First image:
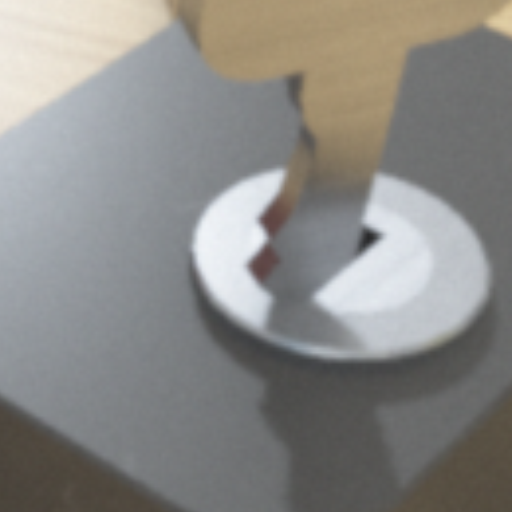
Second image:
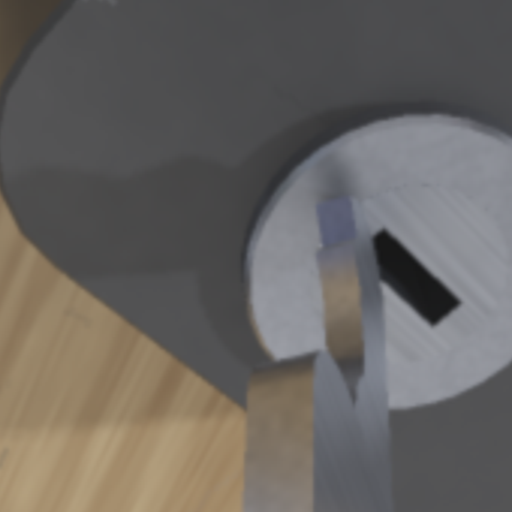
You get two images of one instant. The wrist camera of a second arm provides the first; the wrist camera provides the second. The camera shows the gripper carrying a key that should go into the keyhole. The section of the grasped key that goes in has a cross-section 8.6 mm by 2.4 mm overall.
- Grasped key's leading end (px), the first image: [291, 290]
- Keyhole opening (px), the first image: [340, 254]
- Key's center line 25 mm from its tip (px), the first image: [347, 51]
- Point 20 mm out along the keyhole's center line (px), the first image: [363, 45]
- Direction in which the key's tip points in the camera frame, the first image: [-0.10, 0.79, 0.60]
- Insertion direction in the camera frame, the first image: [-0.03, 0.87, 0.49]
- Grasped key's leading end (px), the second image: [349, 224]
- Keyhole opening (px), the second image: [409, 278]
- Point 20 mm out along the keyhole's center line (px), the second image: [466, 460]
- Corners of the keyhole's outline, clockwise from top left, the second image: [352, 254], [383, 225], [463, 302], [432, 328]
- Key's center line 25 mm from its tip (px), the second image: [355, 481]
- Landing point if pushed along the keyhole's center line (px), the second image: [348, 221]
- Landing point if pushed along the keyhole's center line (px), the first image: [291, 294]
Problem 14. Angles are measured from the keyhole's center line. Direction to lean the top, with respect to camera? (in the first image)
Away from the camera.
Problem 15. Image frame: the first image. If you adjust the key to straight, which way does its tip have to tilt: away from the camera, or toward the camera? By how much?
Toward the camera, 7 degrees
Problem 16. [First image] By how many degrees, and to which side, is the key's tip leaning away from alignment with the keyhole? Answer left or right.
5 degrees, left
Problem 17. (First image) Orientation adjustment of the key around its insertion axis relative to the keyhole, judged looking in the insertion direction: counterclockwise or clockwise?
counterclockwise
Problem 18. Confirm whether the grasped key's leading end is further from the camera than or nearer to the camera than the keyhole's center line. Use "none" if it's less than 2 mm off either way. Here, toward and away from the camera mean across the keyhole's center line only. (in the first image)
Nearer
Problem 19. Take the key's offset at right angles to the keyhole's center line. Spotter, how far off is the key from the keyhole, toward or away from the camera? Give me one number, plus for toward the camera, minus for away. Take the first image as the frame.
+5.7 mm
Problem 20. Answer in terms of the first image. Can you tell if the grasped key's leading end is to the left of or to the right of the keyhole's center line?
Left
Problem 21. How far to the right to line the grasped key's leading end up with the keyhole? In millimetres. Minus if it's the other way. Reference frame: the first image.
3.5
